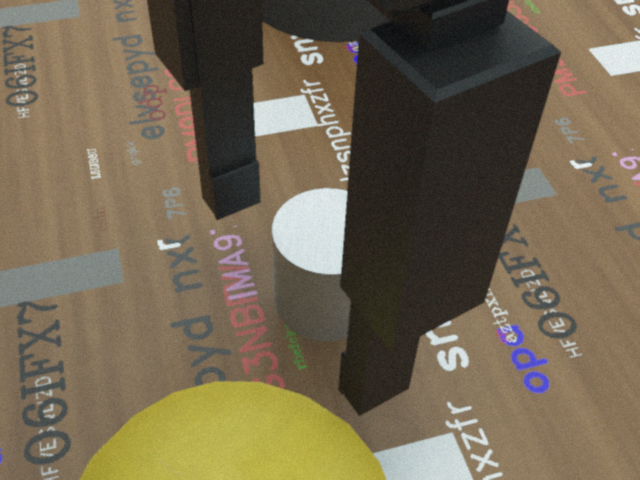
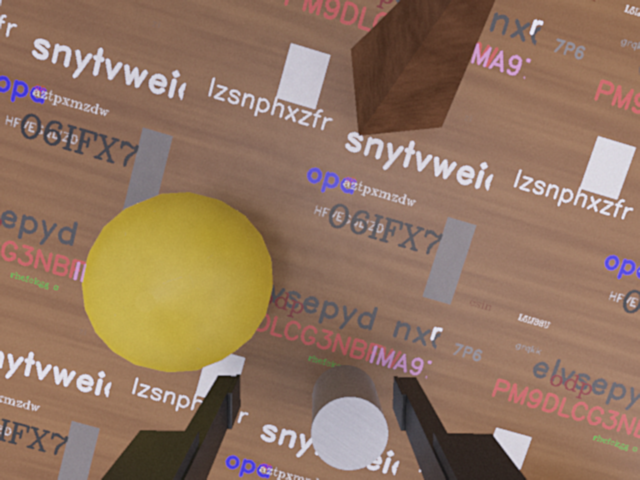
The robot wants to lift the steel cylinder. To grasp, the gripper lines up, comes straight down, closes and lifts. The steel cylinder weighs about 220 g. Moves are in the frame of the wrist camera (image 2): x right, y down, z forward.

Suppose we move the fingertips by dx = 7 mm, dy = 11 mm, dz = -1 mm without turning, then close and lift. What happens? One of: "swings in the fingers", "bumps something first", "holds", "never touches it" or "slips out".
never touches it

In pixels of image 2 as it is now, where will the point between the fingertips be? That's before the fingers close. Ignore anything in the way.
(333, 417)

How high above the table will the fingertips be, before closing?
36 mm
